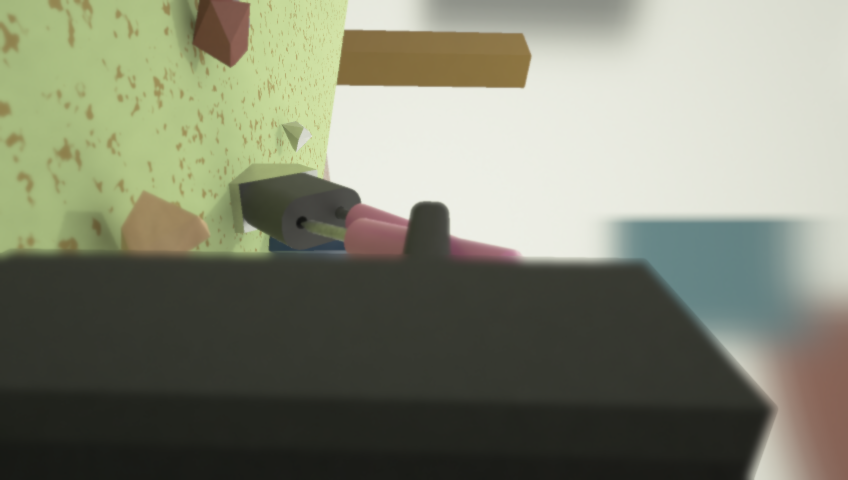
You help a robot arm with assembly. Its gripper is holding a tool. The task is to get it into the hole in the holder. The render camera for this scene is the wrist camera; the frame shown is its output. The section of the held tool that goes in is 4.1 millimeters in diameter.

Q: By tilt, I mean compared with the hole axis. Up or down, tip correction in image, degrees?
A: Up 6°
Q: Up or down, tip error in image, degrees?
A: Down 6°
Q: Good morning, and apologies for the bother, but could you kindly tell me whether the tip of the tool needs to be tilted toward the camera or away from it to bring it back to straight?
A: Toward
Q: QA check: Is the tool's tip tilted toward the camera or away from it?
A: The tip is tilted 4° away from the camera.
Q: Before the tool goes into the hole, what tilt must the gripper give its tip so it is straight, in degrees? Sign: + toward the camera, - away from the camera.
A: +4°
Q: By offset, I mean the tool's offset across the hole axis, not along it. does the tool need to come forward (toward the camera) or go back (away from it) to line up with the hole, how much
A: back, 1.3 mm
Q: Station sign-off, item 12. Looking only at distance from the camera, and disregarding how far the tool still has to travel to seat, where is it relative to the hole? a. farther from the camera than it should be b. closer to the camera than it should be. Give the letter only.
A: b
